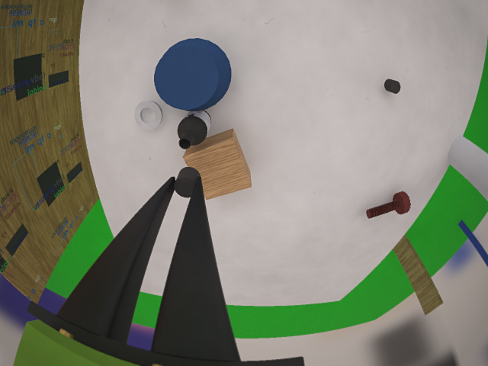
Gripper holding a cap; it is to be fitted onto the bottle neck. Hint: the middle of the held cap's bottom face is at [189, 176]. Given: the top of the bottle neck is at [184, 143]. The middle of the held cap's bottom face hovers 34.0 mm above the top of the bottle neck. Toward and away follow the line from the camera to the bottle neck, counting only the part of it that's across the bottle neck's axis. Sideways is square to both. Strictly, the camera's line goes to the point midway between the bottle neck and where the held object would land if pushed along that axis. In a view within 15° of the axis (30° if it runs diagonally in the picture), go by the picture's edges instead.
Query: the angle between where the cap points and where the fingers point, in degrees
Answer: 2
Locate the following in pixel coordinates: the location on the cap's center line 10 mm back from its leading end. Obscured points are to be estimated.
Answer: [187, 184]
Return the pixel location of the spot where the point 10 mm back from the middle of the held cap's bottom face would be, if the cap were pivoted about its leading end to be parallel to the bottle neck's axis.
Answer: [186, 184]
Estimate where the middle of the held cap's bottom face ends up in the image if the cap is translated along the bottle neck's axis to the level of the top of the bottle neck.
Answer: [197, 155]
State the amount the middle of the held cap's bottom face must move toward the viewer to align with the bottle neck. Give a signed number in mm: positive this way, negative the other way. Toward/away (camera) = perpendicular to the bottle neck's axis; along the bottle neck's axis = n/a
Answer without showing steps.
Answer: 4.9
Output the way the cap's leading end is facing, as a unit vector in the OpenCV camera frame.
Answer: [-0.05, -0.56, 0.83]
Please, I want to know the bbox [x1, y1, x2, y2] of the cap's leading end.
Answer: [178, 166, 200, 185]
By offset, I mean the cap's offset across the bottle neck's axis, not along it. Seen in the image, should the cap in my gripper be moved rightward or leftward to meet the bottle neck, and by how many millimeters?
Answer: Leftward, 14.4 mm
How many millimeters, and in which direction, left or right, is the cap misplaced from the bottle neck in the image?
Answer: 14.4 mm, right
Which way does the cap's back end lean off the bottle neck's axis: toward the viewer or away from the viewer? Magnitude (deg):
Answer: 1 degree toward
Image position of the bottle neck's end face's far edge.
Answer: [182, 148]
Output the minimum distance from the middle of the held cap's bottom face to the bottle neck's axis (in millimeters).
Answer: 15.2
